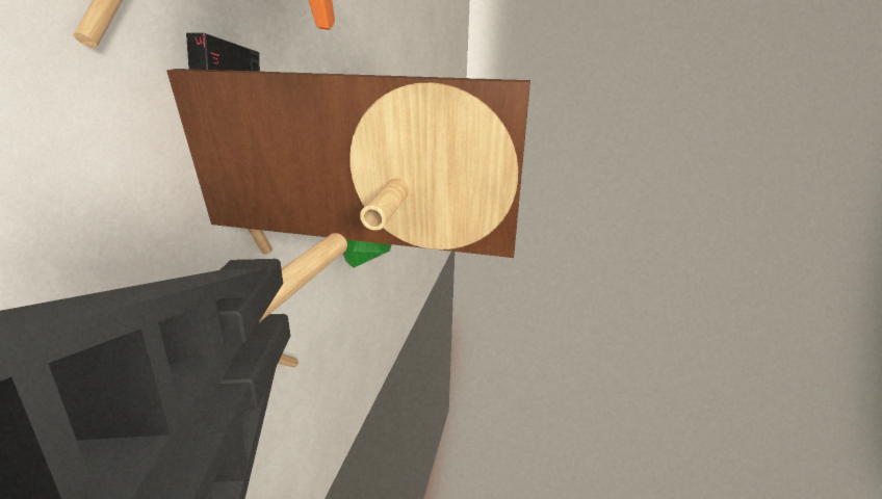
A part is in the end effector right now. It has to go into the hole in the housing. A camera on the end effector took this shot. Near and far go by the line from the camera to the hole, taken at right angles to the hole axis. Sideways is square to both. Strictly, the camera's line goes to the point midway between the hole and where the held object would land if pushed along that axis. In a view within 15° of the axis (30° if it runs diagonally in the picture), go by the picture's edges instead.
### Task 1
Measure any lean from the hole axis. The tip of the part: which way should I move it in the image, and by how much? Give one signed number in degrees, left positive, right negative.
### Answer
5°

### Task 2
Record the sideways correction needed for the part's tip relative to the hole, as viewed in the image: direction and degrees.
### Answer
Left, 5°

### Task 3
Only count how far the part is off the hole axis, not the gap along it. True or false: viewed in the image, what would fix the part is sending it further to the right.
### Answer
True

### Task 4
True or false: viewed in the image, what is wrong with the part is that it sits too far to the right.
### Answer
False

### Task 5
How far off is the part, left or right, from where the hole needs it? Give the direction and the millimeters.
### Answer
4 mm left

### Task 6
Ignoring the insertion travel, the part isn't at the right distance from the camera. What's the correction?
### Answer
Move it farther from the camera.

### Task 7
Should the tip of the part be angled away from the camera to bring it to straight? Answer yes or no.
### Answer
no
